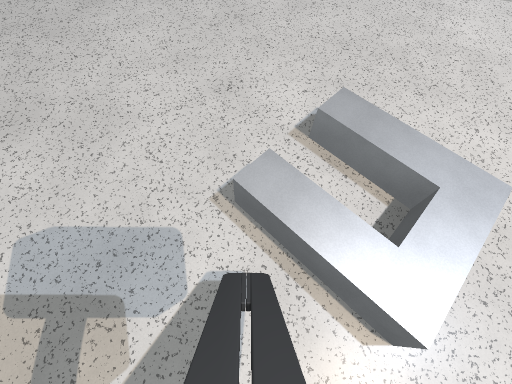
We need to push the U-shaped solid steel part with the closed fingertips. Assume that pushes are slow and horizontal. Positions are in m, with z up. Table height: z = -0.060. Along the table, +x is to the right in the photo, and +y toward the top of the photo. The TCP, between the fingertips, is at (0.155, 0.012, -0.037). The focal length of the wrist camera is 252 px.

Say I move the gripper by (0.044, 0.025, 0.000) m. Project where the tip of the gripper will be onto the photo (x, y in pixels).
(336, 223)

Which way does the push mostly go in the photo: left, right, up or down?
right

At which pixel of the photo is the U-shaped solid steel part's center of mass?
(374, 202)

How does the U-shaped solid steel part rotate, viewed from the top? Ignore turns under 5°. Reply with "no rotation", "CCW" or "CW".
no rotation

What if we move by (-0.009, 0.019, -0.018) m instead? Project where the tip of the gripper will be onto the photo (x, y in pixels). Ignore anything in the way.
(230, 244)

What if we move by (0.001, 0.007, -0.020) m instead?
(247, 269)

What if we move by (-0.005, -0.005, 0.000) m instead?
(233, 288)

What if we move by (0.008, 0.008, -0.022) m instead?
(260, 268)

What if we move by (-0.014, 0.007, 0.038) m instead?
(202, 230)
